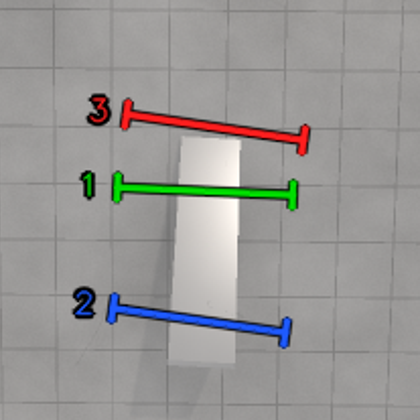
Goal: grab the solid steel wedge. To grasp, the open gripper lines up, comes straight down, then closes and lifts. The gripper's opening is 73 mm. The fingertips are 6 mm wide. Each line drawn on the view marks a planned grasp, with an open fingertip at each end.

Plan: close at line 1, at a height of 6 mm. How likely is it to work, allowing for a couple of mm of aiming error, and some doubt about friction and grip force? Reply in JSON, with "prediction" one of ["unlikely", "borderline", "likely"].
{"prediction": "likely"}
